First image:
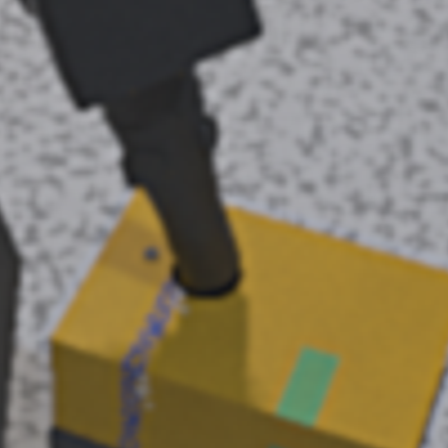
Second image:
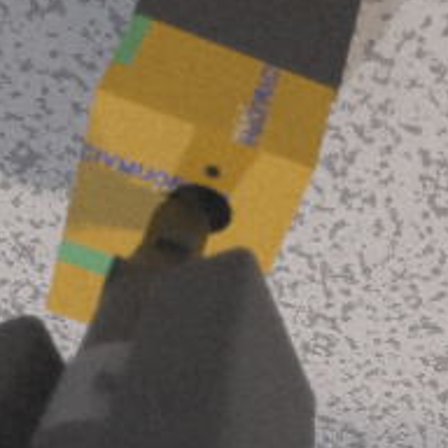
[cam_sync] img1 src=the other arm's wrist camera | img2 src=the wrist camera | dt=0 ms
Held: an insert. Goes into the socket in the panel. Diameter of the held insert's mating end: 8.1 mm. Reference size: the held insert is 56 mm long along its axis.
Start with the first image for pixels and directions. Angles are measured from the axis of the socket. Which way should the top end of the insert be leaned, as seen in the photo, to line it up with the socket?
Right
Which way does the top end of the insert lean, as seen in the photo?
Left
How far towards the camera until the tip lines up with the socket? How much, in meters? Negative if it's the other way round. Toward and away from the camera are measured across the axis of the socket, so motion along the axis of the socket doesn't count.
-0.002
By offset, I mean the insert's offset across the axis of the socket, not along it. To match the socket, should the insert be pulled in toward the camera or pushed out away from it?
Pushed out
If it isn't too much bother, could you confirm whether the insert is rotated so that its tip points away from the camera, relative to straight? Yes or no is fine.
No
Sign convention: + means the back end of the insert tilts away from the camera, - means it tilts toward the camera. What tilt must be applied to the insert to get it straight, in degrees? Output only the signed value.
-7
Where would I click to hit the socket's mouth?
(206, 272)
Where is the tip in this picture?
(211, 268)
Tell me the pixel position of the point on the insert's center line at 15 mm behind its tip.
(178, 174)
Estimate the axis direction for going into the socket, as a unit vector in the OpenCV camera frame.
[0.00, 0.75, 0.66]
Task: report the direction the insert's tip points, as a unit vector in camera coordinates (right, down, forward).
[0.30, 0.81, 0.51]
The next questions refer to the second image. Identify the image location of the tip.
(180, 224)
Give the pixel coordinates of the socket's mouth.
(199, 209)
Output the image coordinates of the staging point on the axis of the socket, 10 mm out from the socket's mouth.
(181, 259)
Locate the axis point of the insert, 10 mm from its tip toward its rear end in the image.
(170, 255)
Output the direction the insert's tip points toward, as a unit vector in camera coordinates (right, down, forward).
[0.01, -0.44, 0.90]
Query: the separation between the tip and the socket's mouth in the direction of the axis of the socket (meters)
0.003 m
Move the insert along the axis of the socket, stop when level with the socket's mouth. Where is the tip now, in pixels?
(185, 210)
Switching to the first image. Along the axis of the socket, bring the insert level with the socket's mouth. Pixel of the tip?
(209, 284)
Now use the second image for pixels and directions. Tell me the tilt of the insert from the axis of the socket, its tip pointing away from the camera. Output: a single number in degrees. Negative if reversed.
20
